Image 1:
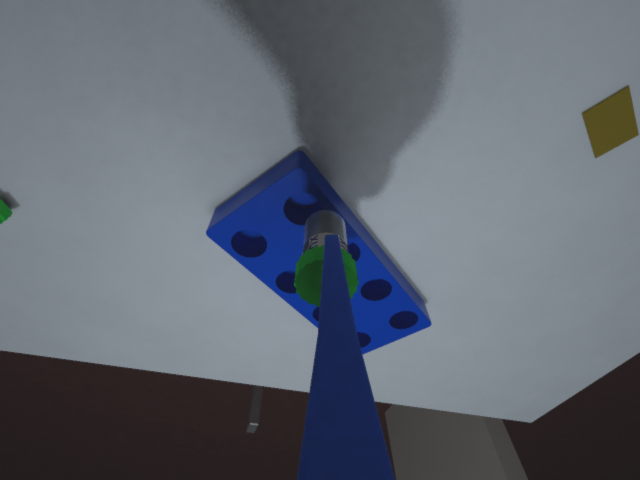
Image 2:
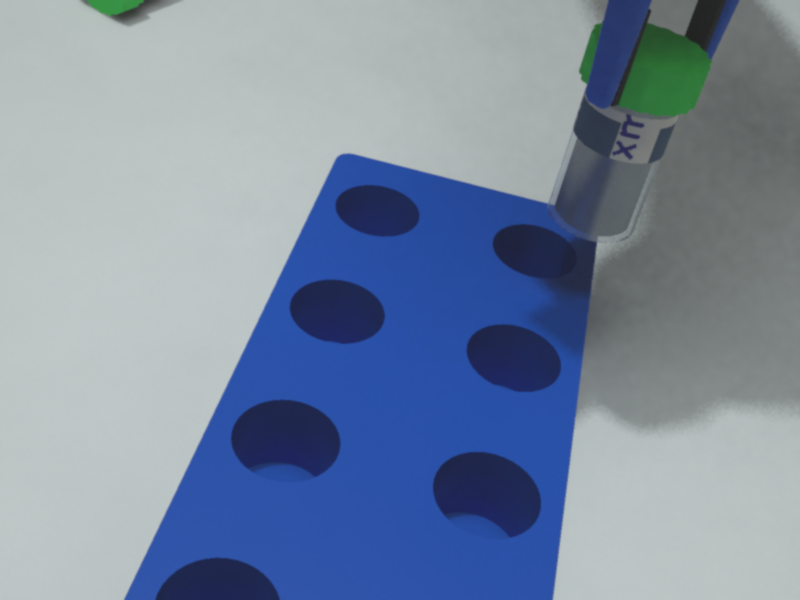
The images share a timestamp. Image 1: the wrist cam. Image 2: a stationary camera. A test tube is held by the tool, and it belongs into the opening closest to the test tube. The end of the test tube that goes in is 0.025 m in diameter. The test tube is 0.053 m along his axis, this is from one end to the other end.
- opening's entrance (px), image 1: [302, 209]
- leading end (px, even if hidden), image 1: [324, 227]
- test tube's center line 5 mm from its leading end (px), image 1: [325, 231]
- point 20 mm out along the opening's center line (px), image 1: [302, 227]
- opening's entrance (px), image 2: [534, 250]
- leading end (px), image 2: [589, 219]
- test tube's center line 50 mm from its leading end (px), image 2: [648, 56]
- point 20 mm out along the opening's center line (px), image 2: [551, 196]
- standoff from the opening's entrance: 20.8 mm
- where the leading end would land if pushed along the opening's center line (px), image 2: [570, 275]
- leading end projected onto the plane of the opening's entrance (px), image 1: [323, 208]
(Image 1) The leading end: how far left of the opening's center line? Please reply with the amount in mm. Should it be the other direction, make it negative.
-14.0
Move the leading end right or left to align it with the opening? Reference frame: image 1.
left
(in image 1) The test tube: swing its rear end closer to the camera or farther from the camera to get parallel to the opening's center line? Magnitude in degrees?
farther, 4°
